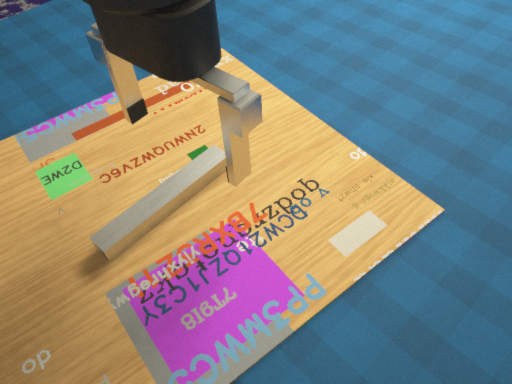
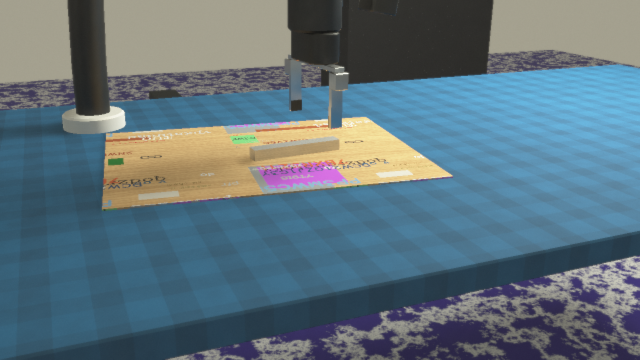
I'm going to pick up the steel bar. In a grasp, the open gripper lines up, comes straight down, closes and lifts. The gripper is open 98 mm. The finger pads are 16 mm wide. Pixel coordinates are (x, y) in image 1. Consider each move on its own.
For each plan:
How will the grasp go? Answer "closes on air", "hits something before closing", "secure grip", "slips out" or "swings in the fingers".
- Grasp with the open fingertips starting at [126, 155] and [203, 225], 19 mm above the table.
closes on air
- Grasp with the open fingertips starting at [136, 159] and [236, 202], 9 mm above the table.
secure grip
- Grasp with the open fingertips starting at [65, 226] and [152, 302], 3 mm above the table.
secure grip
